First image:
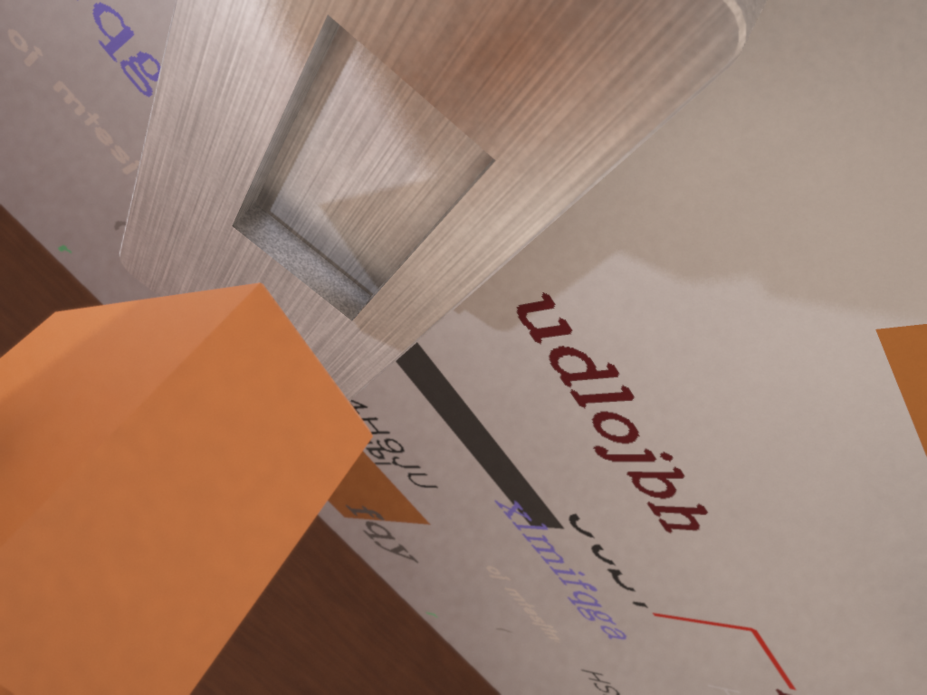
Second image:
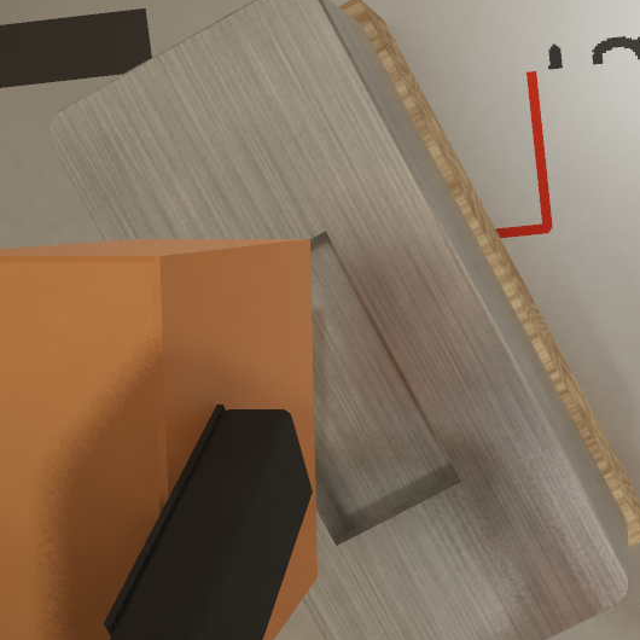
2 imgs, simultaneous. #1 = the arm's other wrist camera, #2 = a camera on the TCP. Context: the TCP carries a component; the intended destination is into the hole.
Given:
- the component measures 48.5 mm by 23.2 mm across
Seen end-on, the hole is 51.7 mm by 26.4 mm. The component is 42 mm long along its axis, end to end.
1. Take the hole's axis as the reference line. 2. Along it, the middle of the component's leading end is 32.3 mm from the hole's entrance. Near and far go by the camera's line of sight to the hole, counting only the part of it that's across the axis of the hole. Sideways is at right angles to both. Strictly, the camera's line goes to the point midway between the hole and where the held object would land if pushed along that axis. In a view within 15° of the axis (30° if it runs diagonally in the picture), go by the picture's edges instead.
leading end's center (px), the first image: (201, 365)
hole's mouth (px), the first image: (342, 198)
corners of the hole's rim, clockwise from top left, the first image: (327, 14), (495, 160), (352, 321), (232, 226)
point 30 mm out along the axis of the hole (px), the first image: (217, 336)
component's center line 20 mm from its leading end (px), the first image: (89, 482)
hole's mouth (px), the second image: (331, 390)
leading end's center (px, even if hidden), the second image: (233, 409)
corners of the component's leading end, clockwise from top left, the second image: (149, 242), (307, 242), (315, 572), (160, 572)
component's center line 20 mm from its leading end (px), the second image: (160, 452)
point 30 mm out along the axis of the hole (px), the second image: (260, 435)
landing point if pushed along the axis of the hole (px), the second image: (315, 366)
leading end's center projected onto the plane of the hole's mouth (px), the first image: (333, 217)
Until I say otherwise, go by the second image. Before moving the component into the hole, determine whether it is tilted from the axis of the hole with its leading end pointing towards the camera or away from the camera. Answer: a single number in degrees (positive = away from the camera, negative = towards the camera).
2
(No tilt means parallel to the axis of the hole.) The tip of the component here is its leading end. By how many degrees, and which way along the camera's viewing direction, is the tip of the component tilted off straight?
2° away from the camera
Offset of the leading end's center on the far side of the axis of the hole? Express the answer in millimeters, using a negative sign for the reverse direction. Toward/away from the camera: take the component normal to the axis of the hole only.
0
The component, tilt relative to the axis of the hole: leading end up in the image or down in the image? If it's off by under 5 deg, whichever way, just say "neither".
neither
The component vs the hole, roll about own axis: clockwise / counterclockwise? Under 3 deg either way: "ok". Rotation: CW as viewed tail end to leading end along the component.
clockwise
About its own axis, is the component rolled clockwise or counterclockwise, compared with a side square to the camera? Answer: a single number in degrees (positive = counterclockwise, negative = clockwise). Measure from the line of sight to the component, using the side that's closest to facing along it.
-30
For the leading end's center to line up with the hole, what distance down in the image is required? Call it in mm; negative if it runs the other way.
5
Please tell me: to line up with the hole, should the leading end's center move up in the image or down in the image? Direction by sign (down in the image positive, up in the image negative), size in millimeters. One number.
5
